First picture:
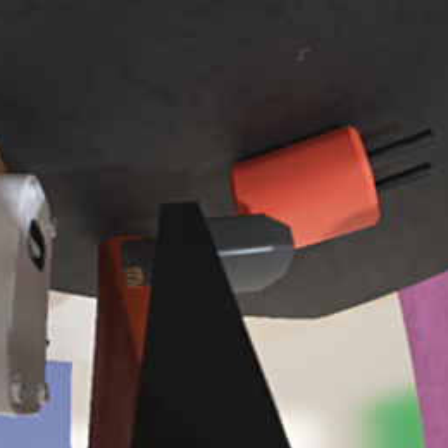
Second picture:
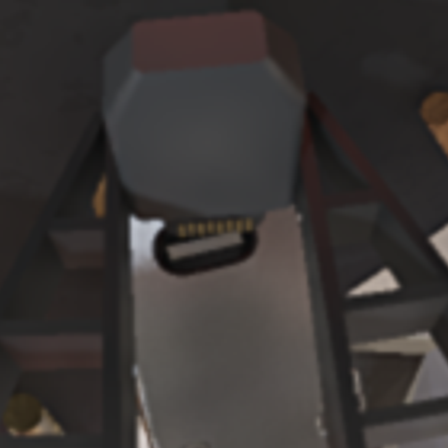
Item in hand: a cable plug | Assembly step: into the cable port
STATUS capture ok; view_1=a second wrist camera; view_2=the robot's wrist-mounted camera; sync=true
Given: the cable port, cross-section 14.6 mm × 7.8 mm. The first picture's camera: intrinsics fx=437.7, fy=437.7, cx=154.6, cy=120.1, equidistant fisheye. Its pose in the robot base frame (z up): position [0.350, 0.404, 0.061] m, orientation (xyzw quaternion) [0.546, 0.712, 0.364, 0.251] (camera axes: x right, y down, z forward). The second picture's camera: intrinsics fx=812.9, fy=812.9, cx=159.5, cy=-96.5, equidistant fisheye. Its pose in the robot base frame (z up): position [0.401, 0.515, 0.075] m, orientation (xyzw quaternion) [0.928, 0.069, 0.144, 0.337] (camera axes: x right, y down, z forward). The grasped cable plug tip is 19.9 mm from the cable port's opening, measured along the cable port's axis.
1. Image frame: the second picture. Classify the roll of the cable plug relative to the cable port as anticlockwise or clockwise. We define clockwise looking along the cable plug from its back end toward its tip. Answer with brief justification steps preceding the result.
Across its tip, its midline runs from (160, 215) to (266, 205)
Matched to the cable port, that would run from (161, 223) to (264, 197)
So it's rolled about 11° clockwise
=> Clockwise

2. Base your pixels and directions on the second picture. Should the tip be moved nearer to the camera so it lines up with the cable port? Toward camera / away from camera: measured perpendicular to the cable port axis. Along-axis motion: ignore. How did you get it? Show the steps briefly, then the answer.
The second picture: tip at (213, 210), cable port at (205, 242)
The first picture: tip at (124, 264), cable port at (37, 246)
Let g be the gap along the axis, d the offset away from the second picture's camera, and s the offset to the right in the second picture
s ≈ 1.1 mm
In the second picture it looks 4.3 mm out along the axis: 0.41 g + 0.91 d - 0.01 s = 4.3
In the first picture it looks 18.9 mm out along the axis: 0.97 g + 0.15 d + 0.2 s = 18.9
Solving: g = 19.9 mm, d = -4.2 mm
=> No

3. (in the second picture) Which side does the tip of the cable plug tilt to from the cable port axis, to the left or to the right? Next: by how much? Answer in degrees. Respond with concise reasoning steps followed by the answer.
Tip at (213, 210)
30 mm back along its center line: (202, 80)
If it were straight, that would be at (216, 79)
The difference has a component of 14.4 px to the left
At about 9.91 px/mm, that's 14.4 / 9.91 = 1.5 mm
Its back end leans asin(1.5 / 30) = 3° that way, so its tip points to the right
=> 3° right

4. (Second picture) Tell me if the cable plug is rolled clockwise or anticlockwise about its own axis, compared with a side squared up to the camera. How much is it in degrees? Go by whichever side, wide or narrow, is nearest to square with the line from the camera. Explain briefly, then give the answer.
Across its tip, its midline runs from (160, 215) to (266, 205)
Square to the camera, that would run from (160, 215) to (266, 205)
So it's rolled about 0°
=> 0°
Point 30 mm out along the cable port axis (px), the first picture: (169, 244)
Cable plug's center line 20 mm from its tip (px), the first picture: (215, 258)
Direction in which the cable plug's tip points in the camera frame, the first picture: [-1.00, 0.06, 0.00]
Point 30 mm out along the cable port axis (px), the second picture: (205, 144)
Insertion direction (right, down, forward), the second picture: [0.04, 0.74, 0.67]
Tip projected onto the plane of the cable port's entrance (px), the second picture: (212, 267)
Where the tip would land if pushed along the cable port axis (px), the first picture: (35, 263)

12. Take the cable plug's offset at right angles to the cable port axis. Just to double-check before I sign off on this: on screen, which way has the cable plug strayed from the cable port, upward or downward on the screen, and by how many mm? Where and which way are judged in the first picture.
Downward, 4.1 mm
